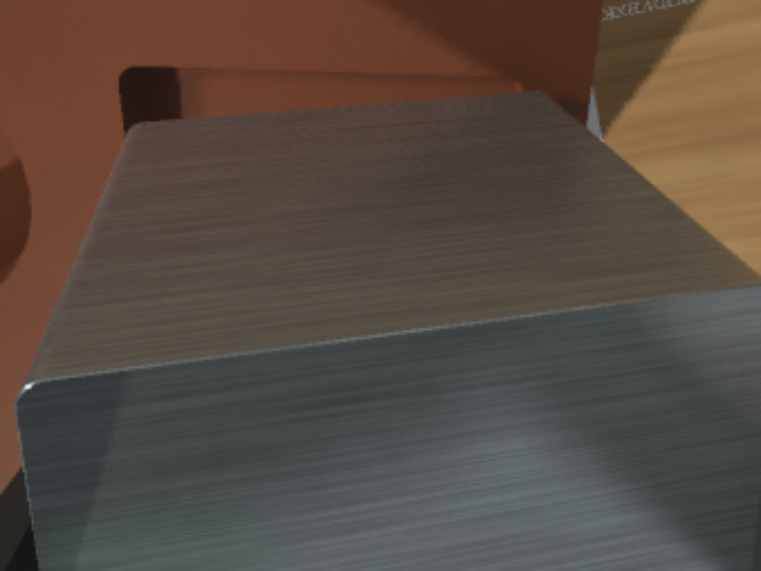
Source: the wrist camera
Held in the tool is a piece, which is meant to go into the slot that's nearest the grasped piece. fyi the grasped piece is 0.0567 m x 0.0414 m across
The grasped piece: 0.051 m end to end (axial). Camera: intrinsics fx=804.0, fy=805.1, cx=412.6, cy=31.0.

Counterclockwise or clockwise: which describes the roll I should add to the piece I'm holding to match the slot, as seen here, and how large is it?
Clockwise, 2°.

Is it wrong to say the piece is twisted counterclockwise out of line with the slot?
No

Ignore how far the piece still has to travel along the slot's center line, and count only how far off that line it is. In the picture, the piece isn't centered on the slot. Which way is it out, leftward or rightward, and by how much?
Rightward, 5 mm

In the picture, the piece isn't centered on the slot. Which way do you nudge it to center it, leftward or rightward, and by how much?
Leftward, 5 mm

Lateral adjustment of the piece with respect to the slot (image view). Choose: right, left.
Left

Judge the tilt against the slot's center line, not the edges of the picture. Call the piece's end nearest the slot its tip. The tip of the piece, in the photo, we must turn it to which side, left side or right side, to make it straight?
right

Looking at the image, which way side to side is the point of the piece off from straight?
Left

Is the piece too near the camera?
Yes

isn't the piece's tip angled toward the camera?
no
